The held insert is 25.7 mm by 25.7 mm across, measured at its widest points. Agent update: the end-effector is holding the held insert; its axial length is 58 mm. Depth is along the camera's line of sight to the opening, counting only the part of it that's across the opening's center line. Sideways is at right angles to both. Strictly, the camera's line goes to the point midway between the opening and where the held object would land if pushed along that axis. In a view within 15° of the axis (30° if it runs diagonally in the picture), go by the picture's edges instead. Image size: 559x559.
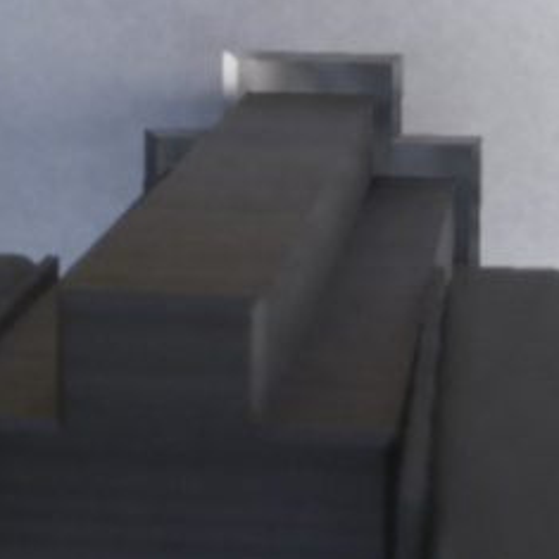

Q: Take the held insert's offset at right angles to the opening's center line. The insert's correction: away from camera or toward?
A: Toward the camera.
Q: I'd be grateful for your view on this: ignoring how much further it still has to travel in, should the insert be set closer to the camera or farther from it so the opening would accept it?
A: closer
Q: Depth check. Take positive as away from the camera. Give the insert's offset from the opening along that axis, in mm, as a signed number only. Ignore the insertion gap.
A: +1.0
